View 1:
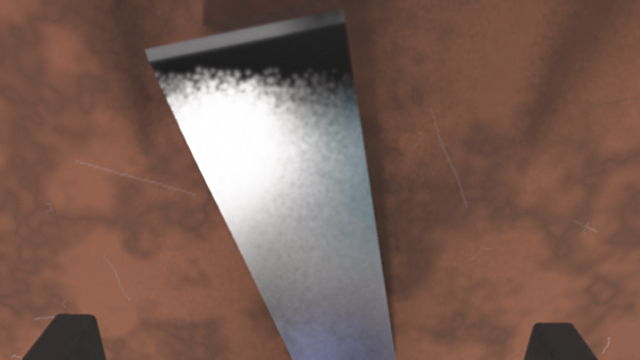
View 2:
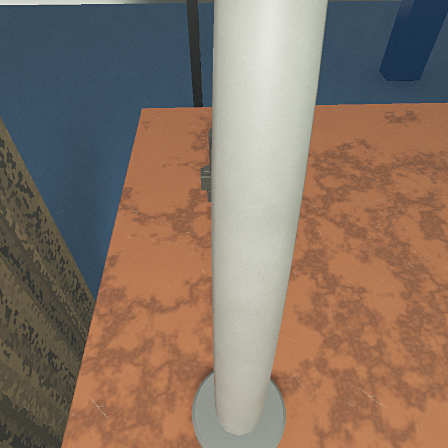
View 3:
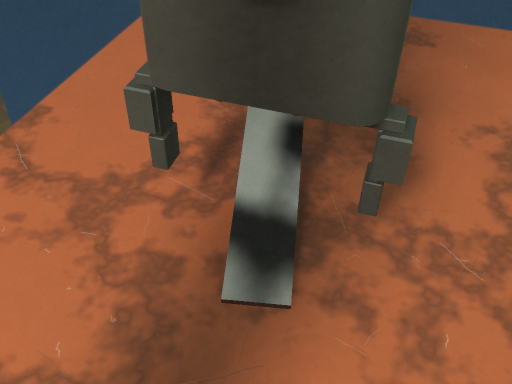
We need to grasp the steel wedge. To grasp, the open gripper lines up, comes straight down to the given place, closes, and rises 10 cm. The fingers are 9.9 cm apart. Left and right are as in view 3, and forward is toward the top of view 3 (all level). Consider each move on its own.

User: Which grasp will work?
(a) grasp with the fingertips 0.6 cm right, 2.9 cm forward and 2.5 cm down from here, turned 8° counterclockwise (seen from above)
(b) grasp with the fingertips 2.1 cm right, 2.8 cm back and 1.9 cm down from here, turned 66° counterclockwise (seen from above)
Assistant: (a)

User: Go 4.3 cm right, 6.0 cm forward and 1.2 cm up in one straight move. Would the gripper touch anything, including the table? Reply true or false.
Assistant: false

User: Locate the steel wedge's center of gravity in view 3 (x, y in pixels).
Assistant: (269, 183)

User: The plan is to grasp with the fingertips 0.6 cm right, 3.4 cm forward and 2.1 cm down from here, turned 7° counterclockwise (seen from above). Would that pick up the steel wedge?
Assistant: Yes.

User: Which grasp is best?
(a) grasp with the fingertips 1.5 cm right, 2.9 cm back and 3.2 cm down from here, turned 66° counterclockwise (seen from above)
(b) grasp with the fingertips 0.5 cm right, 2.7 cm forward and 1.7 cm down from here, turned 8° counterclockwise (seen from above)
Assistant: (b)

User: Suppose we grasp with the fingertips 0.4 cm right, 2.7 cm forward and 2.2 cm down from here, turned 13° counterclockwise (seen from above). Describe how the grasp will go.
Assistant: It's held firmly, and lifts cleanly.

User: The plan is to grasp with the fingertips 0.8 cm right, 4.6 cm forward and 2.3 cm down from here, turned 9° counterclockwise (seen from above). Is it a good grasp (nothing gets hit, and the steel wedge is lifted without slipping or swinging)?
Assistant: Yes.

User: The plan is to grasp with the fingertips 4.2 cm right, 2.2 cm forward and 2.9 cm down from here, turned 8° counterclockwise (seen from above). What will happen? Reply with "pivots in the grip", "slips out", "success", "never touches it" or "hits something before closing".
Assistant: hits something before closing

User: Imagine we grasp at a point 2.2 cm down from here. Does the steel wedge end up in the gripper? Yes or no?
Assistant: No

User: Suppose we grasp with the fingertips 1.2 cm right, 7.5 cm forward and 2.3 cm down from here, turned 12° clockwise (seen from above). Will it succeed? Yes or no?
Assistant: No

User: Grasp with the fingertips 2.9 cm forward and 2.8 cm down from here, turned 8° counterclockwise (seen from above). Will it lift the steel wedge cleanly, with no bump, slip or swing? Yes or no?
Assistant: Yes
